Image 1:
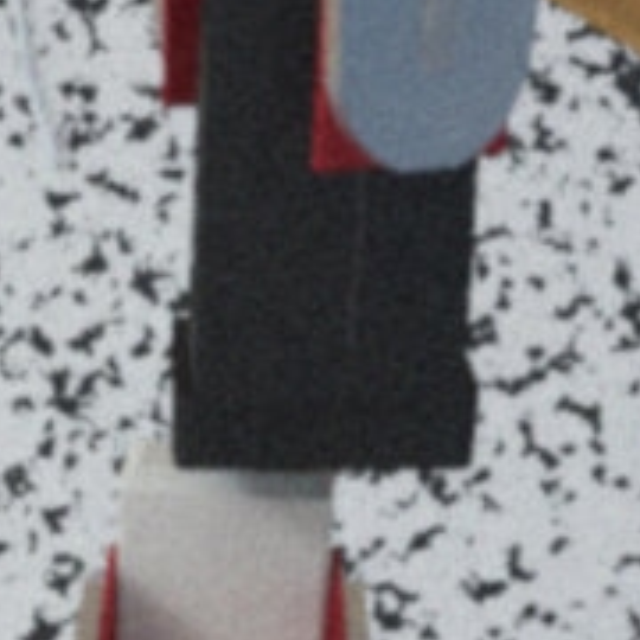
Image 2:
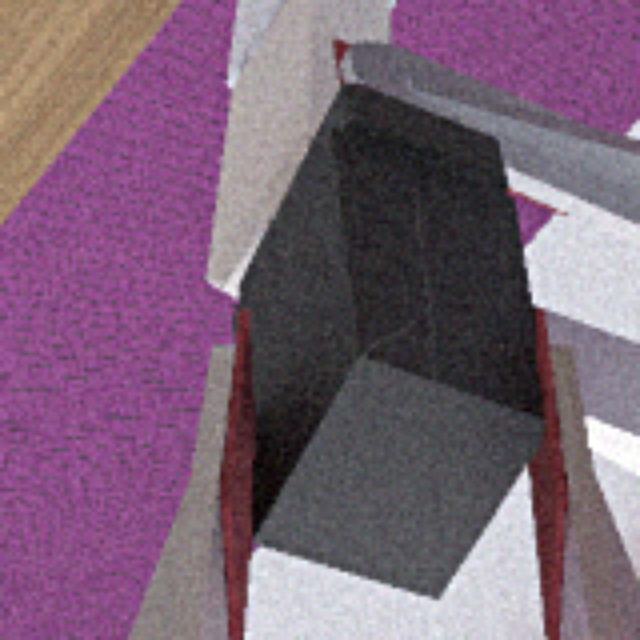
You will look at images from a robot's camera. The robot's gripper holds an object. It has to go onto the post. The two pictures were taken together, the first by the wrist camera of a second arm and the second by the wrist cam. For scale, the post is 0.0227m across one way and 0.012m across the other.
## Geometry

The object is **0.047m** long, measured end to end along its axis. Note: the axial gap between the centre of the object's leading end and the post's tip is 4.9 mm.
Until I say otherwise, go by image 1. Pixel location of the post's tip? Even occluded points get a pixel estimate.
(229, 456)
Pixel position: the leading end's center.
(316, 429)
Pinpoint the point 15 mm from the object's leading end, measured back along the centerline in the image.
(323, 290)
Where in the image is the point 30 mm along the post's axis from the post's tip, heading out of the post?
(238, 169)
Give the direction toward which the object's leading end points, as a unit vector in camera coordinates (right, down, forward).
[-0.02, 0.83, 0.55]
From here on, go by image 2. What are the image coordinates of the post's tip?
(296, 241)
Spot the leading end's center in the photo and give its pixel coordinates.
(365, 217)
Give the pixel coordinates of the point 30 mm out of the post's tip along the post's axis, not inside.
(286, 386)
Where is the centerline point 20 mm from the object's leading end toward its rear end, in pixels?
(379, 321)
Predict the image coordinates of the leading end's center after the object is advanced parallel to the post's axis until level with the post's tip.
(366, 196)
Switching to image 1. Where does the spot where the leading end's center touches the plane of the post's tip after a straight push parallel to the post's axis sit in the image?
(313, 473)
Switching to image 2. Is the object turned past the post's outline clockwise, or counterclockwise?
counterclockwise
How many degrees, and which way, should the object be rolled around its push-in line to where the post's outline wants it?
7° clockwise.
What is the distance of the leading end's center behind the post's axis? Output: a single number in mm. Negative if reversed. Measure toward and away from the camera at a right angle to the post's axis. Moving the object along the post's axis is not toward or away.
-6.1
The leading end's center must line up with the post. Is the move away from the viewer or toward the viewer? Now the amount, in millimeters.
away, 6.1 mm
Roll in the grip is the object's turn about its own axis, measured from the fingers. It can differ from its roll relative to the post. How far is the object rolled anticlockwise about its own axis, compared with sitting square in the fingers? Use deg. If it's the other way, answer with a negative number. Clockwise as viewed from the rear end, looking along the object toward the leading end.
-26
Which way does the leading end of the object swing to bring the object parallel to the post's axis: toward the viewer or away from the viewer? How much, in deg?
away, 3°
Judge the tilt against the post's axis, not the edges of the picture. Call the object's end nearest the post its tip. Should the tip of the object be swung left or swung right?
It should be swung right.
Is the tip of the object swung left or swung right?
It's swung left.
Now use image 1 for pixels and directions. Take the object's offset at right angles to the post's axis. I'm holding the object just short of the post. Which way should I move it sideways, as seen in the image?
Left.
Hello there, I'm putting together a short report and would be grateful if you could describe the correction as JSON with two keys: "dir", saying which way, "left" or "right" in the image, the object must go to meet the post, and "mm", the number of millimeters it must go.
{"dir": "left", "mm": 9.0}
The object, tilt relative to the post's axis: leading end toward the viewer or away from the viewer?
away
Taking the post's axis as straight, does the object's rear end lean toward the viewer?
yes
